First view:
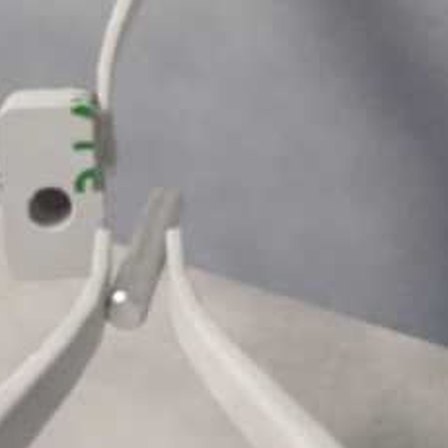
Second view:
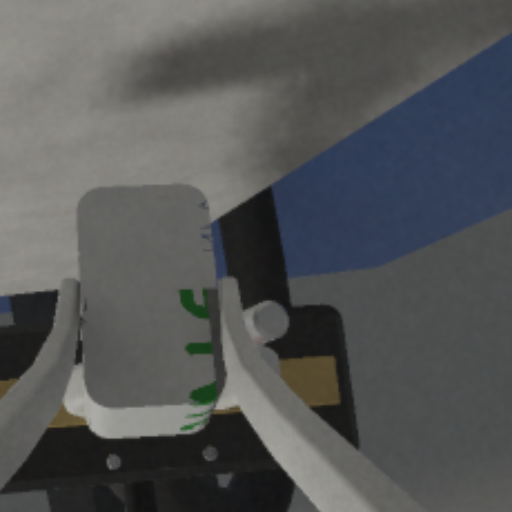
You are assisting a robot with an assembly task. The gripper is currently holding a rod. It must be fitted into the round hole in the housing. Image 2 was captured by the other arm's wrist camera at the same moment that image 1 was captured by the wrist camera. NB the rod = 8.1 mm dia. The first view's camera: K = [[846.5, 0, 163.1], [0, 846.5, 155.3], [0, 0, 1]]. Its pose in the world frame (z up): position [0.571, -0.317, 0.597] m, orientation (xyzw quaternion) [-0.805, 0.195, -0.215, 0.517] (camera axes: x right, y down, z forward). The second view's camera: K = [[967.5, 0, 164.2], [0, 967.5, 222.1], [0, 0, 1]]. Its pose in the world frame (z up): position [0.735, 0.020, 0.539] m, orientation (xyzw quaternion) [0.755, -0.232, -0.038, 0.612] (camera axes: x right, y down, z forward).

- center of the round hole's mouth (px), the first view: [50, 208]
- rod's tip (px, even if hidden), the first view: [167, 199]
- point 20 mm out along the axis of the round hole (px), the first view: [44, 236]
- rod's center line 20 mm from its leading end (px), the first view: [152, 240]
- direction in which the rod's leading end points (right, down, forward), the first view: [0.17, -0.39, 0.90]
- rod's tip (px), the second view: [272, 319]
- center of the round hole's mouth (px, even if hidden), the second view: [139, 316]
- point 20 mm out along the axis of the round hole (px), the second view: [135, 346]
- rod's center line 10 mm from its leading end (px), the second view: [253, 327]
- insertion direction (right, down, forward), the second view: [0.07, -0.42, -0.90]
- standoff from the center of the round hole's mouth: 2 mm
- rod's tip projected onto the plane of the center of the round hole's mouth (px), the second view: [274, 316]
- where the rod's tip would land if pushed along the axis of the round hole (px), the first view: [167, 197]
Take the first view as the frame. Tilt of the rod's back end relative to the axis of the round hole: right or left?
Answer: left
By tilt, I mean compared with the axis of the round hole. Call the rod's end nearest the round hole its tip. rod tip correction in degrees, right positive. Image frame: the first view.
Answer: -14
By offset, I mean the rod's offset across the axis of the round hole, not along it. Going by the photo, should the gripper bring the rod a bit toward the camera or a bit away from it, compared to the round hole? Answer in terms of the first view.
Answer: A bit away from the camera, 2 mm.
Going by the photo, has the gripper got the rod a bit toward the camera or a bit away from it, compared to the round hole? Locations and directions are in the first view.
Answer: A bit toward the camera, 2 mm.
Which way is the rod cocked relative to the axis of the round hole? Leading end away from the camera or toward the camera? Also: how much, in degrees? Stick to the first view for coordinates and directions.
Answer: 10° toward
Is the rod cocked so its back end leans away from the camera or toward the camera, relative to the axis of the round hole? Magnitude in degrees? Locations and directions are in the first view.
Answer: 10° away
